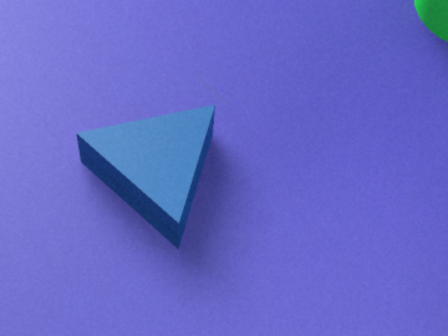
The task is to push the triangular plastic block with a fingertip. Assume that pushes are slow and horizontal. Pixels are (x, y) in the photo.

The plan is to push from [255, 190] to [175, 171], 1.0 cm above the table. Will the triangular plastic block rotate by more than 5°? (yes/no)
no
